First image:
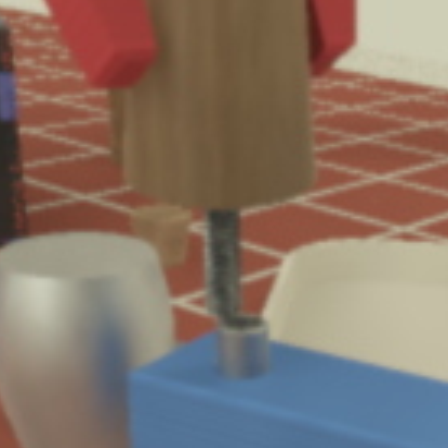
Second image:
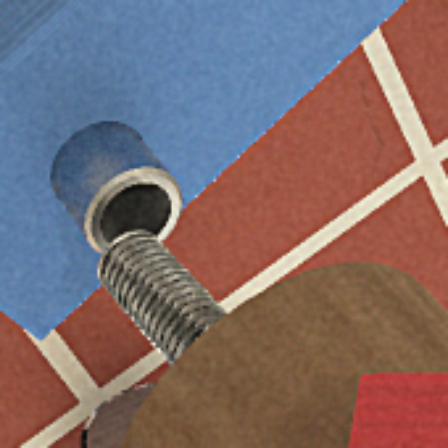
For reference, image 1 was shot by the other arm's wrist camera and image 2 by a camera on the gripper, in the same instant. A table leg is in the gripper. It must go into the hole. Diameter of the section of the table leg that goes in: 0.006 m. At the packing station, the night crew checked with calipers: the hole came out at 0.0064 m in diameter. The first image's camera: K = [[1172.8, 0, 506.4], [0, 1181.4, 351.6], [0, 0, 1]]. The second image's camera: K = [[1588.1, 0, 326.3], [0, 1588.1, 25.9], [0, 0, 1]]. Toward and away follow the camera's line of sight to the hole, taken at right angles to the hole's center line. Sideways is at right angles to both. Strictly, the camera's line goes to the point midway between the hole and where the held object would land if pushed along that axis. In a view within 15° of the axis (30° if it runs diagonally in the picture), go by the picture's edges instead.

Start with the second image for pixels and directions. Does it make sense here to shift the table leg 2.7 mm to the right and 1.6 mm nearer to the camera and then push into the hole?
Not yet. Tilt the table leg's rear end 5° to the left and 4° nearer to the camera, pivoting on its leading end. Then make that move, and push it straight in.
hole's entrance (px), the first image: (242, 322)
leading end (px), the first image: (223, 311)
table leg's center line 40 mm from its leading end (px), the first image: (219, 71)
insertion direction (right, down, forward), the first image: [-0.07, 0.93, 0.37]
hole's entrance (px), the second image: (136, 216)
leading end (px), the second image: (127, 258)
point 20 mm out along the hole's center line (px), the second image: (242, 358)
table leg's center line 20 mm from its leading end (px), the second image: (257, 404)
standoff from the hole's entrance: 1.8 mm
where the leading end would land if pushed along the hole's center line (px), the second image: (118, 247)
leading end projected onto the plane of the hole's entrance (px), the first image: (224, 321)
